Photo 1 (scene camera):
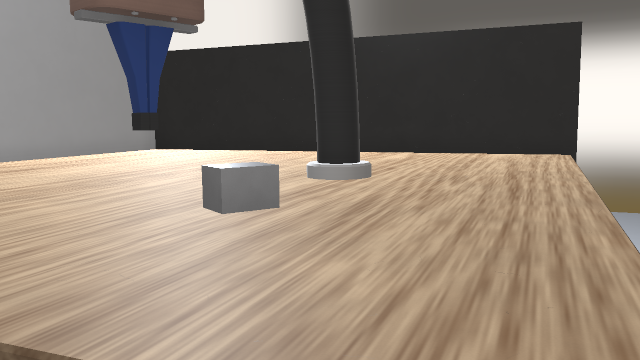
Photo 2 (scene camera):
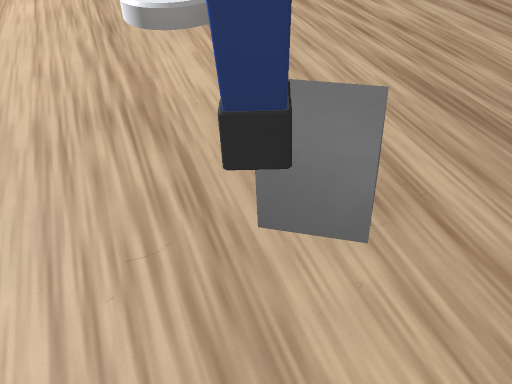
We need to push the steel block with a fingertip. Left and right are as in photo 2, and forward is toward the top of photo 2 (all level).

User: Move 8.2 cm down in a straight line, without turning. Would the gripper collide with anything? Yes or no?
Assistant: Yes
